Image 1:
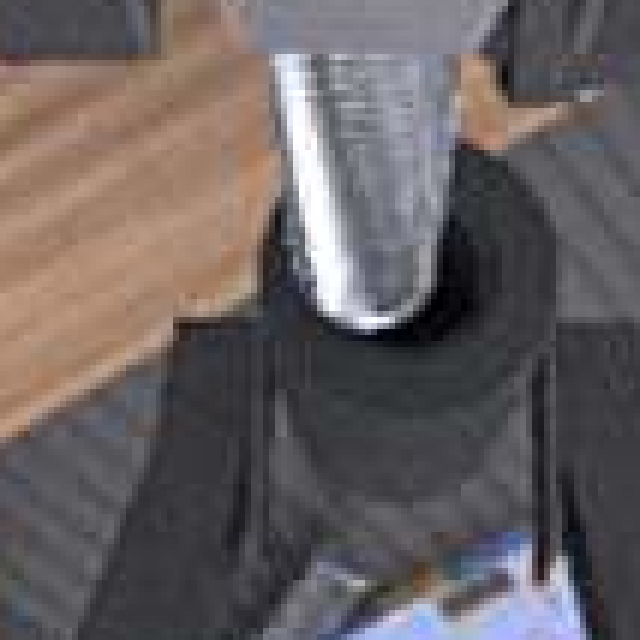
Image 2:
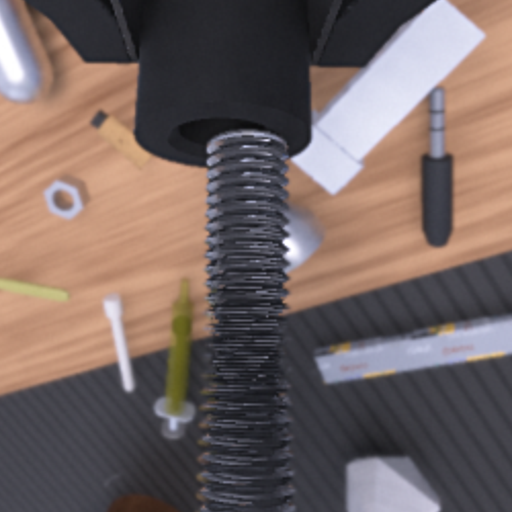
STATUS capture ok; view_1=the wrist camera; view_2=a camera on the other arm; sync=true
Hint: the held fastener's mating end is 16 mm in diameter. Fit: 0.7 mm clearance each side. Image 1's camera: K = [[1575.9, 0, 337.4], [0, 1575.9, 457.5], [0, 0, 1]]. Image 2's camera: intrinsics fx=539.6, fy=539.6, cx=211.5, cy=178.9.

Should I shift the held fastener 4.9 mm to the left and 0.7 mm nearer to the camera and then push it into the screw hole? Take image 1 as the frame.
No. That move goes the wrong way. Shift the held fastener 4.9 mm to the right and 0.7 mm nearer to the camera. Then guide it straight in.
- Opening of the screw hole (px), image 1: [408, 269]
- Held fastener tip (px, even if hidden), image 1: [365, 261]
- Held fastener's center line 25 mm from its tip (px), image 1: [364, 178]
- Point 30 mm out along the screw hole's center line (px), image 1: [415, 167]
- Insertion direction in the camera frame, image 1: [0.02, 0.20, 0.98]
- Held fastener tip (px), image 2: [247, 143]
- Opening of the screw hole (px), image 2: [222, 140]
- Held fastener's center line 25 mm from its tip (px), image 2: [246, 273]
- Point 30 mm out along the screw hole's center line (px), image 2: [219, 299]
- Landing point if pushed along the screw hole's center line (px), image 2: [247, 142]
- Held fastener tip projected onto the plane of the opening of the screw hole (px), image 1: [365, 262]
